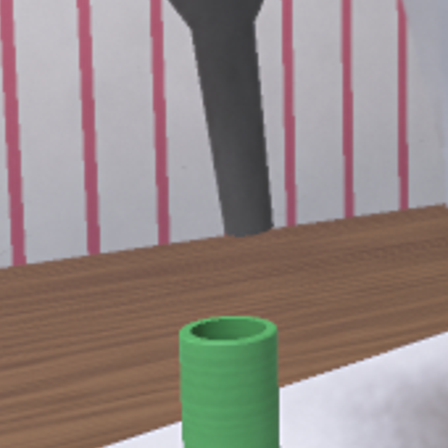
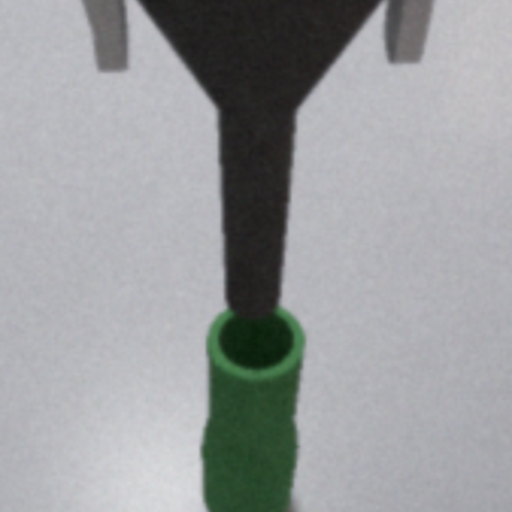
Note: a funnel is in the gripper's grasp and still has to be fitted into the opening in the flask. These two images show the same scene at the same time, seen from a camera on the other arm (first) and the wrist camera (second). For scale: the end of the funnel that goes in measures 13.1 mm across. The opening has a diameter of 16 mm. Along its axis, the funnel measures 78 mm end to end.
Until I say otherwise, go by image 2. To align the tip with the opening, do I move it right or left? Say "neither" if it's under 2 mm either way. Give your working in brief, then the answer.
Tip at (252, 299), opening at (256, 338)
Gap along the axis ≈ 21.3 mm
Pushed straight in, it lands at (249, 359)
Its miss has a component of 5.2 px left
Scale that way ≈ 4.83 px/mm
Offset = 5.2 / 4.83 = 1.1 mm
Final answer: neither
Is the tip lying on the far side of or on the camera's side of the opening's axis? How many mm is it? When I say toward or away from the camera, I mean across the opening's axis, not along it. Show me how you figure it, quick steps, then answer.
Image 2: tip at (252, 299), opening at (256, 338)
Image 1: tip at (249, 228), opening at (228, 329)
Let g be the gap along the axis, d the offset away from image 2's camera, and s the offset to the right in image 2
s ≈ -1.1 mm
In image 2 it looks 7.5 mm out along the axis: 0.56 g + 0.83 d = 7.5
In image 1 it looks 21.1 mm out along the axis: 0.96 g - 0.17 d + 0.22 s = 21.1
Solving: g = 21.3 mm, d = -5.3 mm
Final answer: camera's side, 5.3 mm
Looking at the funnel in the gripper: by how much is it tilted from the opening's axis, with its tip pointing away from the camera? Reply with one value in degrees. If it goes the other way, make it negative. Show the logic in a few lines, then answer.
If it were straight, the funnel would be seen about 37° from end-on
It's seen about 45° from end-on
Its top leans 45 - 37 = 8° away from the camera, so its tip points towards the camera
Final answer: -8
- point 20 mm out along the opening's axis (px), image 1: (225, 237)
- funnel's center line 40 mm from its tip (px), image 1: (225, 44)
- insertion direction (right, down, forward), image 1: [0.00, 0.99, 0.14]
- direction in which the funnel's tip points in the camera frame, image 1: [0.09, 0.96, 0.25]
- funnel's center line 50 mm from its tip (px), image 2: (257, 71)
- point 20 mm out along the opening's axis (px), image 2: (259, 280)
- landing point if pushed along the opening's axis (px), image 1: (251, 324)
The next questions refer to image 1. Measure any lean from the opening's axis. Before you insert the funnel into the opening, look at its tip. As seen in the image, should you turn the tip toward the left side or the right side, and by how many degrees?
The left side, 6 degrees
